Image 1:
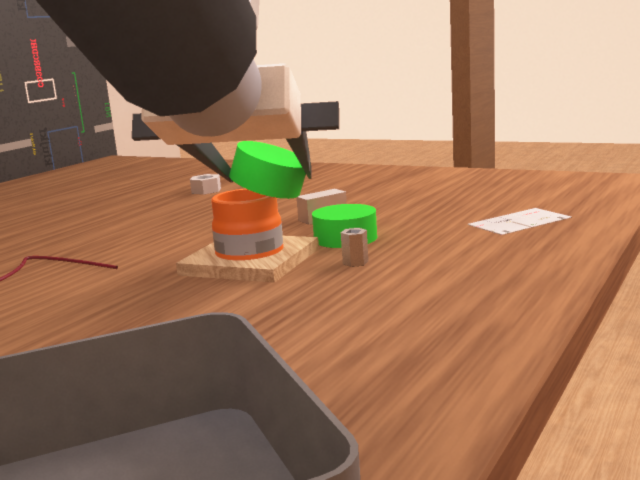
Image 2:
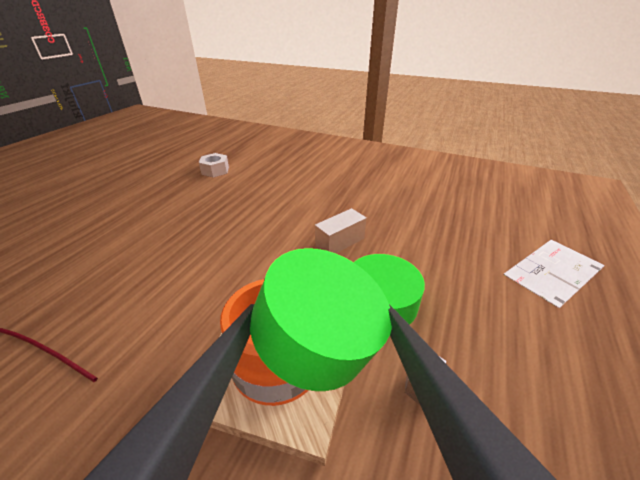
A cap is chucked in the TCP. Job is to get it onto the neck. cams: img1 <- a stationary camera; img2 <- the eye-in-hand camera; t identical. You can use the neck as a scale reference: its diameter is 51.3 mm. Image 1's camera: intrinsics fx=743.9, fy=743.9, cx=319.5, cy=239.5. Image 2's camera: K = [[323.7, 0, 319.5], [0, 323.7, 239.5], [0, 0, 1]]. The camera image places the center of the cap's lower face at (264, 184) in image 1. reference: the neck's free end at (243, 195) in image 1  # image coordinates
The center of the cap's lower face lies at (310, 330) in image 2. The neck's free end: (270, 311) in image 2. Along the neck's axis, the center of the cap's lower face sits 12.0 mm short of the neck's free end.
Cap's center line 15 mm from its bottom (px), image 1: (270, 165)
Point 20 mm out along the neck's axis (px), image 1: (241, 170)
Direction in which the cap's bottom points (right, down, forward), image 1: [-0.28, 0.90, 0.32]
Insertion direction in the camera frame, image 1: [0.07, 0.96, 0.28]
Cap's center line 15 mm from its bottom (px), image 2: (322, 310)
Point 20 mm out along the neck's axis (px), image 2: (266, 284)
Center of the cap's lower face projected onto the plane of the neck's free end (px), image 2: (310, 346)
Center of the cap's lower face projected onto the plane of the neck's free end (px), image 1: (266, 200)
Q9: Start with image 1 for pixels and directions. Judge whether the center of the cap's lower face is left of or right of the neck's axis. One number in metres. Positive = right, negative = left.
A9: +0.0169
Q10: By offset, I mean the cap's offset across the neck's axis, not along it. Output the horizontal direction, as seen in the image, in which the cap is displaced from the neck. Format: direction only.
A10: right
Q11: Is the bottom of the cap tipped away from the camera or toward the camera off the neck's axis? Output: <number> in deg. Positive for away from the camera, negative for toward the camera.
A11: +6
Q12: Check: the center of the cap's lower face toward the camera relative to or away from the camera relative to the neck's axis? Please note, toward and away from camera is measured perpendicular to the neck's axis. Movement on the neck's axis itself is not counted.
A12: Toward
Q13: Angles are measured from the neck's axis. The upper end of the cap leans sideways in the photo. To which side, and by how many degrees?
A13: Right, 20°
